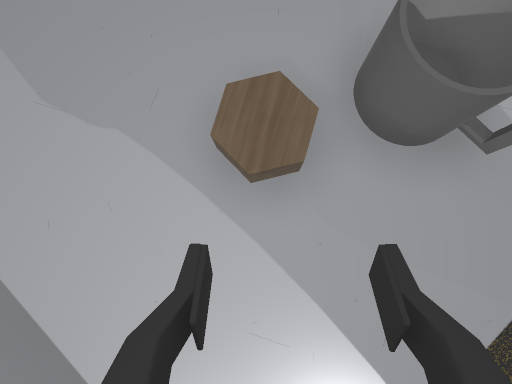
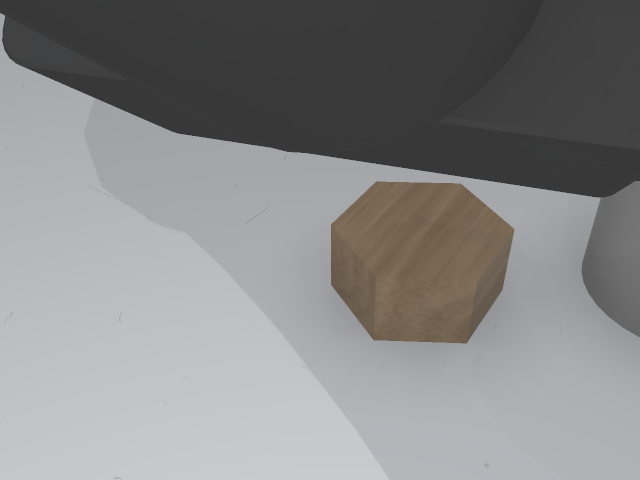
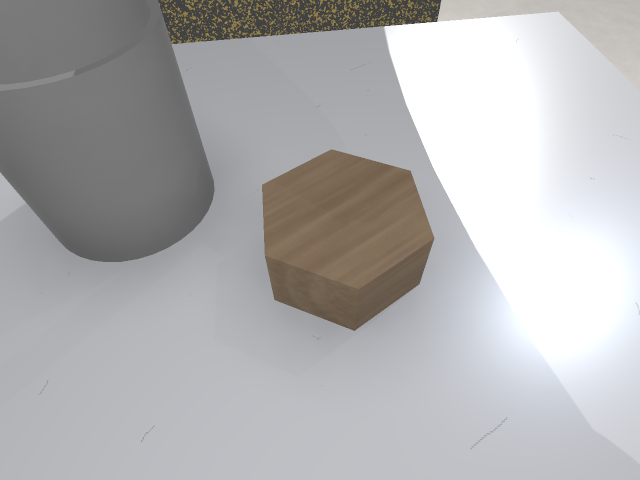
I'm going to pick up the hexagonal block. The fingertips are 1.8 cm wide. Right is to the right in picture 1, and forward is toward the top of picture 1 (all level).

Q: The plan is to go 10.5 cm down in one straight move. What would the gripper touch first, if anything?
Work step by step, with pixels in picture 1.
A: Path of the gripper's tip: (291, 259) to (279, 251)
Height above the table: 13.4 cm to 2.8 cm
Nothing is in the way.
Answer: Nothing
